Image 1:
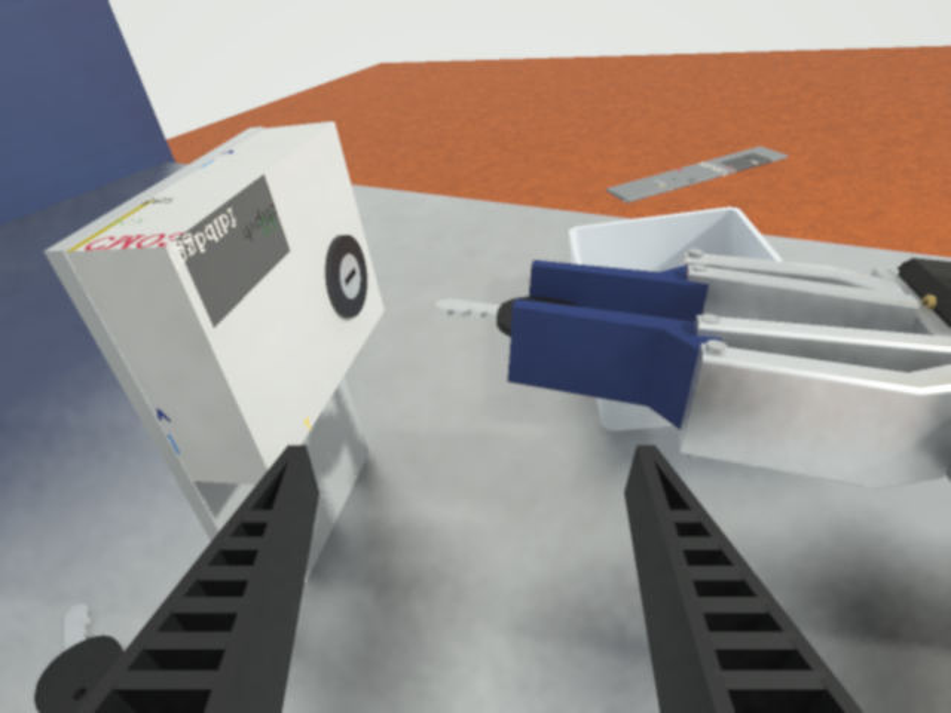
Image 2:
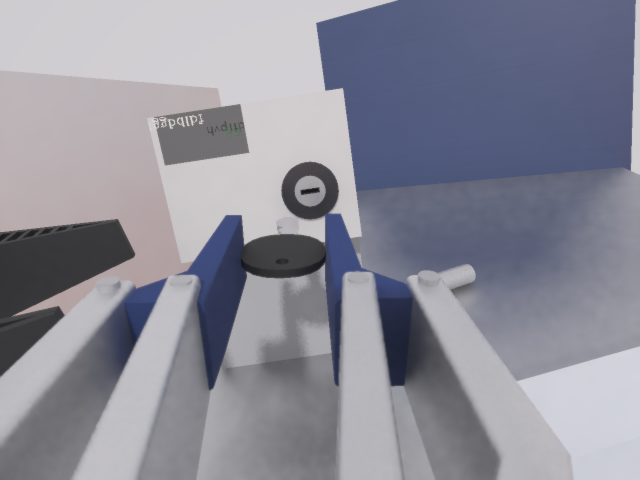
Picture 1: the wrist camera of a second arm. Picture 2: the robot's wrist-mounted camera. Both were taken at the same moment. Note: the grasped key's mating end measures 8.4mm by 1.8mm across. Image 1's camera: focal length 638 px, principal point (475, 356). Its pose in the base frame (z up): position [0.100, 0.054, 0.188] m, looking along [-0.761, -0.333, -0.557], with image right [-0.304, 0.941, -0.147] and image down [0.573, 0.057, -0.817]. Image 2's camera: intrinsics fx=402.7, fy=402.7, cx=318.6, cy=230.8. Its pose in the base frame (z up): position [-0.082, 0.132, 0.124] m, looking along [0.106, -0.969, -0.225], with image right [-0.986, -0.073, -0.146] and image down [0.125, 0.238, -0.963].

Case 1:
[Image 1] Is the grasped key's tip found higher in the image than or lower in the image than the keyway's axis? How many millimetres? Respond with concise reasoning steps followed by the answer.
Tip at (436, 305), keyway at (350, 276)
Gap along the axis ≈ 30.9 mm
Pushed straight in, it lands at (343, 307)
Its miss has a component of 30.7 px toward the bottom of the picture
Scale that way ≈ 3.14 px/mm
Offset = 30.7 / 3.14 = 9.8 mm
Final answer: 9.8 mm lower

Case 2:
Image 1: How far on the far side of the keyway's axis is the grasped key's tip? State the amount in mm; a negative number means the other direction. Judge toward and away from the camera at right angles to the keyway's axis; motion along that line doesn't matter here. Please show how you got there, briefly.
Tip at (436, 305), keyway at (350, 276)
Gap along the axis ≈ 30.9 mm
Pushed straight in, it lands at (343, 307)
Its miss has a component of 8.1 px to the near side
Scale that way ≈ 1.4 px/mm
Offset = 8.1 / 1.4 = 5.8 mm
Final answer: -5.8

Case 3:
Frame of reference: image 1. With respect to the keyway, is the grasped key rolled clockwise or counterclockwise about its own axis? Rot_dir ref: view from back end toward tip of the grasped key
Clockwise

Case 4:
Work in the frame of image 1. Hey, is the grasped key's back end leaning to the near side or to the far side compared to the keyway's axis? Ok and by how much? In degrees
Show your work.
If it were straight, the grasped key would be seen about 72° from end-on
It's seen about 76° from end-on
Its back end leans 76 - 72 = 4° to the far side, so its tip points to the near side
Final answer: 4 degrees to the far side

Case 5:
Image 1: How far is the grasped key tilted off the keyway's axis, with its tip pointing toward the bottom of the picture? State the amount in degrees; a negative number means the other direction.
-8
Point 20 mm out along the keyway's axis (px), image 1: (408, 274)
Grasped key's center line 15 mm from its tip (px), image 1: (484, 311)
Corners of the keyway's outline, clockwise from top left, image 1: (354, 266), (356, 273), (346, 286), (344, 279)
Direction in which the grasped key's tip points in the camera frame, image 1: [-0.97, -0.14, 0.18]
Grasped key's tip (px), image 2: (288, 219)
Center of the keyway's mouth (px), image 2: (310, 191)
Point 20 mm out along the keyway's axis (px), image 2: (310, 197)
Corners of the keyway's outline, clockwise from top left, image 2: (300, 190), (319, 187), (319, 192), (300, 195)
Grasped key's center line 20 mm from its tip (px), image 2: (285, 238)
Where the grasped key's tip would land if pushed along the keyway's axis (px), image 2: (291, 206)
